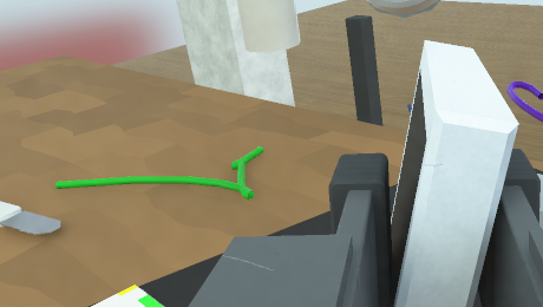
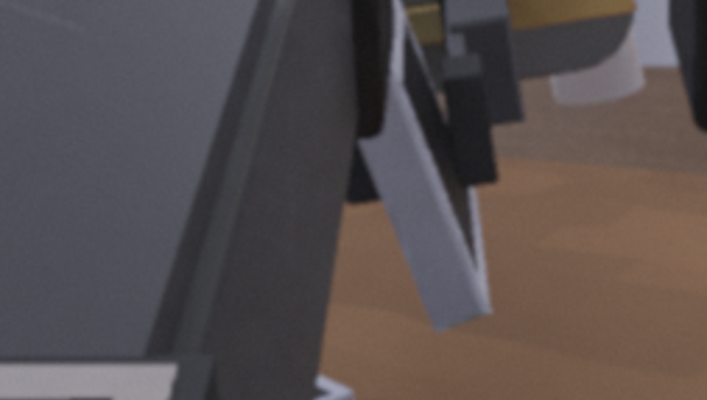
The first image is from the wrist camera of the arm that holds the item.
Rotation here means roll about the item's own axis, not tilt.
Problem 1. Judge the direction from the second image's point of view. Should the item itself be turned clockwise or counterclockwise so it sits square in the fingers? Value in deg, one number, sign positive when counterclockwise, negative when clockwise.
-12
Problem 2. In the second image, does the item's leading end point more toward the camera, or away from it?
Toward
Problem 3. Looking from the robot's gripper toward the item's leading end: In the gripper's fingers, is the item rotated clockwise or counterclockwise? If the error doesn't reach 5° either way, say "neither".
Clockwise
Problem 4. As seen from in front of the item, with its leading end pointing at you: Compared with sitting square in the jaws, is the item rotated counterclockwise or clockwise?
Counterclockwise
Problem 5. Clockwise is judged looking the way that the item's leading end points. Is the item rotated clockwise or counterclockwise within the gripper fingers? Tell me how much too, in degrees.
12° clockwise
